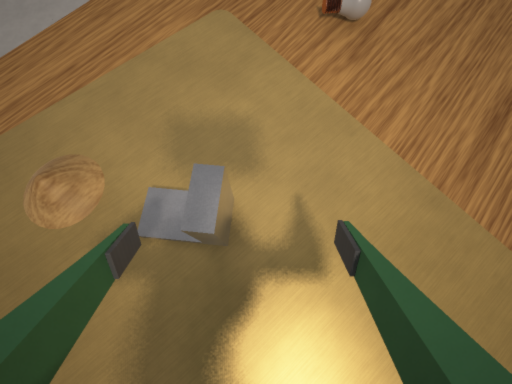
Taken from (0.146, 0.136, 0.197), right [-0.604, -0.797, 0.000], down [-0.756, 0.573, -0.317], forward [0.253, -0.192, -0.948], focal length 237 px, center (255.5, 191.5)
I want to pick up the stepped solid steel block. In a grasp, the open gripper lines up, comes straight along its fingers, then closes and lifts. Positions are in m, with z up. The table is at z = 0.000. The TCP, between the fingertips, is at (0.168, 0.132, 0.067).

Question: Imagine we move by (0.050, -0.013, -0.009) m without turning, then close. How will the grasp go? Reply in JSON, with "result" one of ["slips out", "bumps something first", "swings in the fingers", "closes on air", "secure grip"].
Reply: {"result": "secure grip"}

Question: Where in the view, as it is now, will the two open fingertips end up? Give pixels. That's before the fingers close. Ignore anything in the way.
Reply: (125, 161) and (292, 160)

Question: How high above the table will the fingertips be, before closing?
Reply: 0.058 m

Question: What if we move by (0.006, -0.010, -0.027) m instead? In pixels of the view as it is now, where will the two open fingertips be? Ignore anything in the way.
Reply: (166, 223) and (326, 221)
